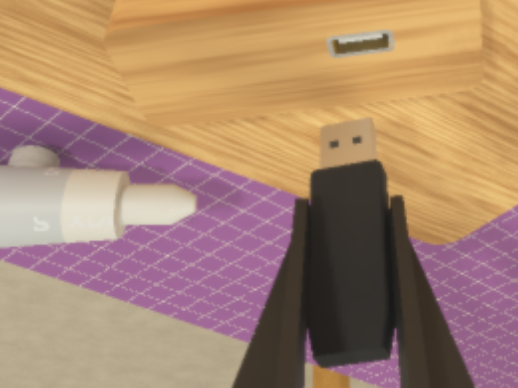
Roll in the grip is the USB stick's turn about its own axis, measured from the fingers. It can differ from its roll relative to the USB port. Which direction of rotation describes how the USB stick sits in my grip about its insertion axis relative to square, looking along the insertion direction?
Counterclockwise

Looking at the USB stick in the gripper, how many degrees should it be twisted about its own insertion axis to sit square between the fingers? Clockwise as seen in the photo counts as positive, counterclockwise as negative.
15°

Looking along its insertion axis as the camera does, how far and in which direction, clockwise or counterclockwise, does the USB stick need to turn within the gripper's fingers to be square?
It needs to turn 15° clockwise in the fingers.

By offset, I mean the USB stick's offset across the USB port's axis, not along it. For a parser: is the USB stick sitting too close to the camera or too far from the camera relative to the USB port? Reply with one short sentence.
It is too far from the camera.

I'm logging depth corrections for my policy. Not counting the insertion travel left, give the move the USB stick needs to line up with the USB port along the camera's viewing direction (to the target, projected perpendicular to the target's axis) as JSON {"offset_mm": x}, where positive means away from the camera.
{"offset_mm": -18.3}

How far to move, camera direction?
18.3 mm toward the camera.

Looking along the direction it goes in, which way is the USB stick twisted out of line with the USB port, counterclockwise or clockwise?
It's twisted 7° counterclockwise out of line.

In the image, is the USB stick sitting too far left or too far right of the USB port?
Left

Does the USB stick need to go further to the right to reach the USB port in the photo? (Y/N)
Y

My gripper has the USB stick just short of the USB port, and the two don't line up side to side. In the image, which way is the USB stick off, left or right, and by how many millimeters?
Left, 3.7 mm
